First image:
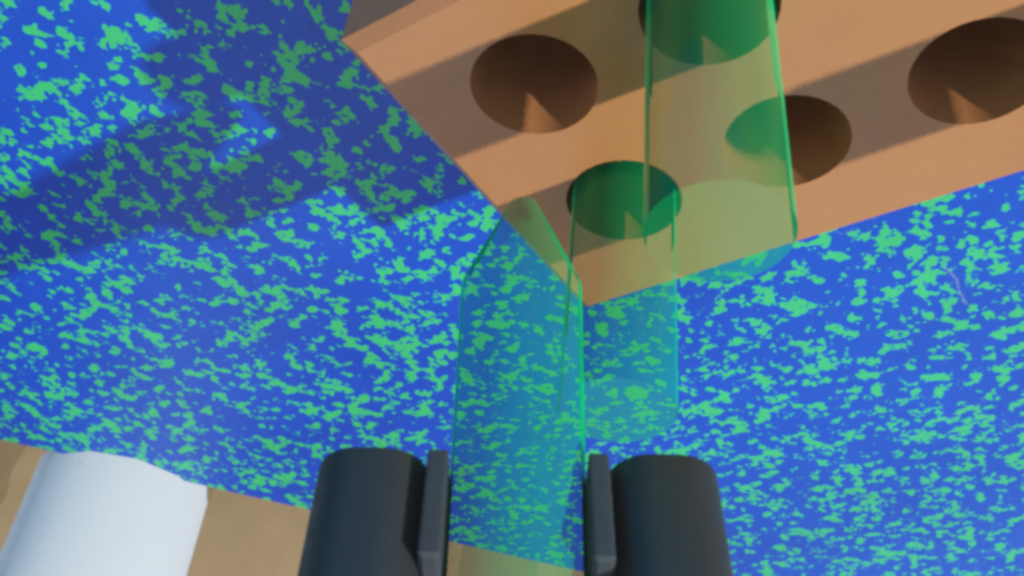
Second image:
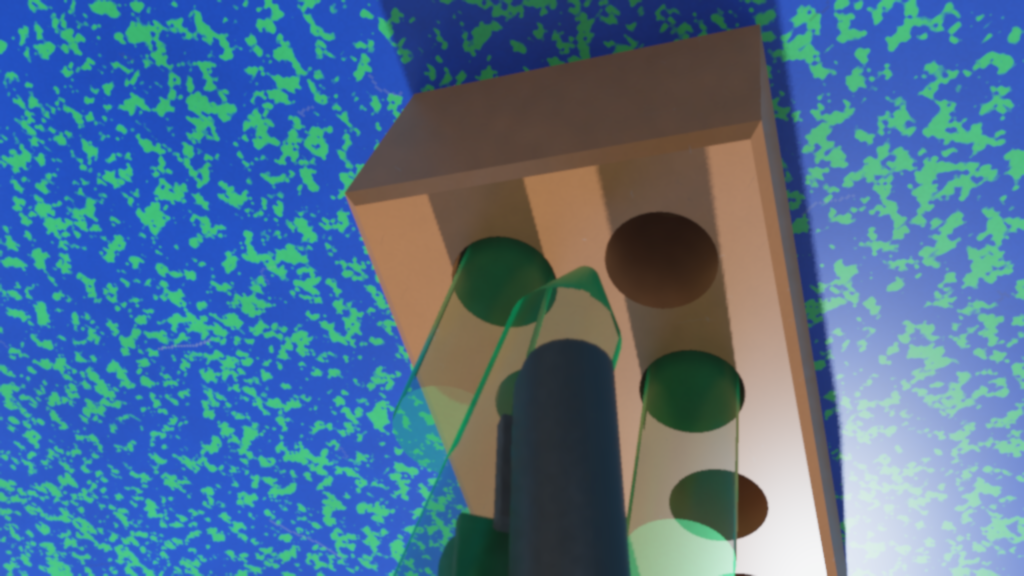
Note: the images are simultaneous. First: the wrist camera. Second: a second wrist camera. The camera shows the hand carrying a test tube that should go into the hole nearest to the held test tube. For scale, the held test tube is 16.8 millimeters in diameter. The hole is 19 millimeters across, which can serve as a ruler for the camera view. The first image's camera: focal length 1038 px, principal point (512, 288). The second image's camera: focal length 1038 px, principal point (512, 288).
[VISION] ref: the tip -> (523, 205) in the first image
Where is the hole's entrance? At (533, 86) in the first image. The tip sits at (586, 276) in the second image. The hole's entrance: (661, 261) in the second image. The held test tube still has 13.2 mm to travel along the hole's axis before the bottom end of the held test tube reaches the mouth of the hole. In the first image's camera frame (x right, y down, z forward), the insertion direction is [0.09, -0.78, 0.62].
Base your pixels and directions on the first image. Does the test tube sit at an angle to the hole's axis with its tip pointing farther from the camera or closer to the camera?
closer
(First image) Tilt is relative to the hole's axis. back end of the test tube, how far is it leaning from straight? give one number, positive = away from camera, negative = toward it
+3°
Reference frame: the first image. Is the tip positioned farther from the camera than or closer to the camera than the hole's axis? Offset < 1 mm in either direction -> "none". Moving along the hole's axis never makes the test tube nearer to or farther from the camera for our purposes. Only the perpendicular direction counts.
farther
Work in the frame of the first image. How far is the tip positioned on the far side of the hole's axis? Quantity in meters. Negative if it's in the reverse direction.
0.012
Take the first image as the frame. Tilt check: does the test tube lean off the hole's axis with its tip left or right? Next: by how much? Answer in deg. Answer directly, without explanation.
left, 4°
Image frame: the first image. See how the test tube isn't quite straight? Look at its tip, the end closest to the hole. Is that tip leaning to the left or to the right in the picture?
Left
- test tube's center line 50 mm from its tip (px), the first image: (516, 526)
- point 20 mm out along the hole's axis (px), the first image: (522, 184)
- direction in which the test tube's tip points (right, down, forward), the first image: [0.02, -0.82, 0.57]
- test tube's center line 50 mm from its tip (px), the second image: (499, 511)
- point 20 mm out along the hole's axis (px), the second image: (651, 329)
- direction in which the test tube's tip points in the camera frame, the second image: [0.26, -0.56, 0.78]
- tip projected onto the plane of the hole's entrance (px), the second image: (596, 235)
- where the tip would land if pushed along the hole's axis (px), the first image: (530, 143)
